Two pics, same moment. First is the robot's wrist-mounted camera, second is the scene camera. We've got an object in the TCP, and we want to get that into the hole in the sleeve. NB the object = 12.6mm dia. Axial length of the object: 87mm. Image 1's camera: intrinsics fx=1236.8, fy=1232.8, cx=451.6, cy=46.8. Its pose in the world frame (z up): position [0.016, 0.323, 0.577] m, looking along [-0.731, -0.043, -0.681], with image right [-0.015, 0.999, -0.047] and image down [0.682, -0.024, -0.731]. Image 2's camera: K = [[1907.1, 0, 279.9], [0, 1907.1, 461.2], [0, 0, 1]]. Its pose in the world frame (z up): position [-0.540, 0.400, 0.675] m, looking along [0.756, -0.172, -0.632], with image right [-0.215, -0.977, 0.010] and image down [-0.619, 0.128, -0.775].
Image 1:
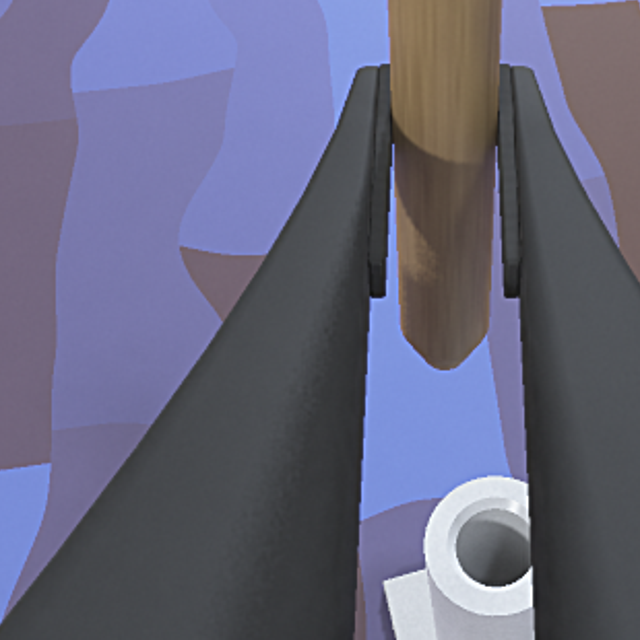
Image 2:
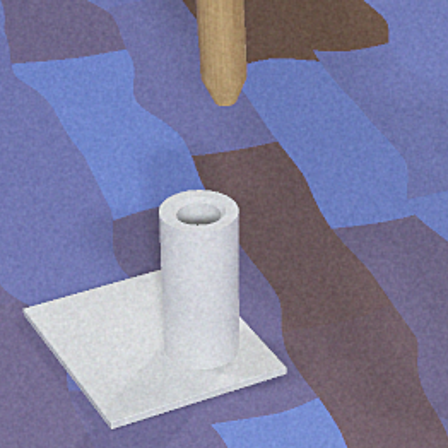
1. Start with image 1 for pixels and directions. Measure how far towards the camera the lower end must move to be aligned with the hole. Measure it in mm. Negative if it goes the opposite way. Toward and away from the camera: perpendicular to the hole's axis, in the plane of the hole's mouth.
10.0
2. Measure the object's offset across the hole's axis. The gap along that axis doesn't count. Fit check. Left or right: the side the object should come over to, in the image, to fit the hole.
Right
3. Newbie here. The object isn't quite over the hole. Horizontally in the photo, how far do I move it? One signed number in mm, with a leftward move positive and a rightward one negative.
-5.6 mm
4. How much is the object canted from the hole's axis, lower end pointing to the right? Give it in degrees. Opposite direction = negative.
-3
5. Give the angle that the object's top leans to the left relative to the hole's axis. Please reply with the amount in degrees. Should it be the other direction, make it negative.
-3
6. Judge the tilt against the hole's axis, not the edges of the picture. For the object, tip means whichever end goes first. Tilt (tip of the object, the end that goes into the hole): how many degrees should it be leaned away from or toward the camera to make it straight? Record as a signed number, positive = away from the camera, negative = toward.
2°
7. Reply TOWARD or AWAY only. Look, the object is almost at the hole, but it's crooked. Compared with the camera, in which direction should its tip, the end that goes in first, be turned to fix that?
AWAY
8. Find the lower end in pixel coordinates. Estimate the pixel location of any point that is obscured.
(444,352)
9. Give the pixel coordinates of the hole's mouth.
(495,543)
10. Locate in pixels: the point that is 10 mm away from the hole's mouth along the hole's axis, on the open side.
(494,513)
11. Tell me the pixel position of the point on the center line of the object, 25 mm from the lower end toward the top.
(444,238)
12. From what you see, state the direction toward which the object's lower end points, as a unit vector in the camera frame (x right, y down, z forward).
[0.00, 0.75, 0.66]
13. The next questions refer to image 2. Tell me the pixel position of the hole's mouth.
(198,210)
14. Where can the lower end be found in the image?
(225,100)
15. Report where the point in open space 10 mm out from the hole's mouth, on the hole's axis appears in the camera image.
(198,180)
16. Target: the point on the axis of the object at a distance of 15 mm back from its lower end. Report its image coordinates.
(222,51)
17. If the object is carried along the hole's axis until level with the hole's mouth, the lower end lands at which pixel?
(226,225)
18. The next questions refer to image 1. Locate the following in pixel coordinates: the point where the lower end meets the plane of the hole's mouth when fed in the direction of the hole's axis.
(456,487)
